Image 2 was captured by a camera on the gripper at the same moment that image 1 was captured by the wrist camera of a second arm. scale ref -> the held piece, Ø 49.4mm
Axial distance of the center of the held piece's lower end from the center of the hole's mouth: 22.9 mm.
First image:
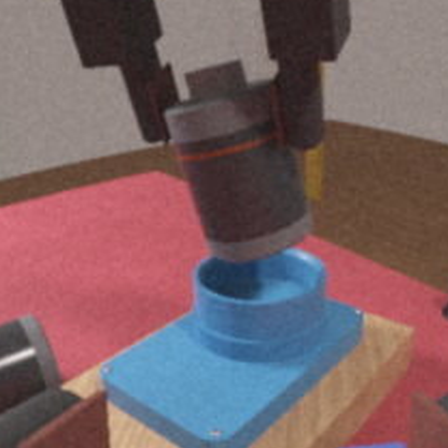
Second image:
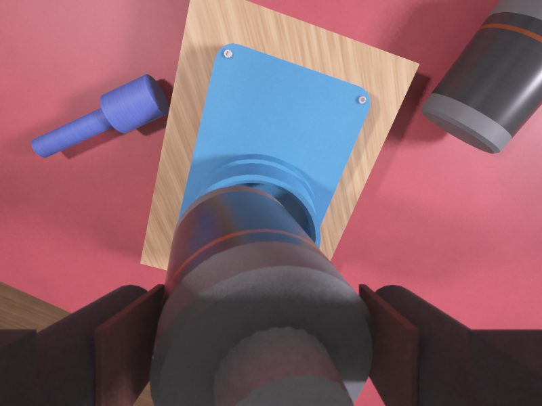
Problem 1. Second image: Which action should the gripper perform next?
Tilt the held piece's back end 12 degrees left and 7 degrees to the far side, pivoting on its leading end. Move the held piece 7.2 mm right and 10.4 mm to the far side. Then slide it straight in.
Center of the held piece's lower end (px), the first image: (261, 238)
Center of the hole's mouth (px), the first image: (259, 271)
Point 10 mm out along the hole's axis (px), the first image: (259, 252)
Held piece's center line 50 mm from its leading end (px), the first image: (231, 134)
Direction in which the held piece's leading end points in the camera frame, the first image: [0.25, 0.87, 0.43]
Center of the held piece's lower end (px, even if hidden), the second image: (235, 242)
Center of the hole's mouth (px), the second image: (252, 240)
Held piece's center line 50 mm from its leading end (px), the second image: (257, 319)
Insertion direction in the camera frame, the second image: [0.00, -0.38, 0.92]
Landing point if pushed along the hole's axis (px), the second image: (240, 219)
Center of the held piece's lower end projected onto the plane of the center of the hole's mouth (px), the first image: (262, 282)
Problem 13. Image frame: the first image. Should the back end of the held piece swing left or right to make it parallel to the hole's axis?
Right
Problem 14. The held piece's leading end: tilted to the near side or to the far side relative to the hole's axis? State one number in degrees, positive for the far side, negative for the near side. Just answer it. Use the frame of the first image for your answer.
0
